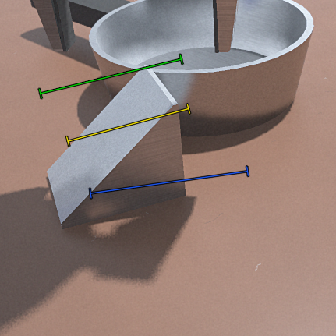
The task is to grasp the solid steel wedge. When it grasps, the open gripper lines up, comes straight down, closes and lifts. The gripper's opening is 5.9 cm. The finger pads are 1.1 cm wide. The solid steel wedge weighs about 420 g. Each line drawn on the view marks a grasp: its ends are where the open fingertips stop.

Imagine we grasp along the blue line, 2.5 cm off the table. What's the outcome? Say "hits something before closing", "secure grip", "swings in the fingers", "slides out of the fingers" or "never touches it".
never touches it
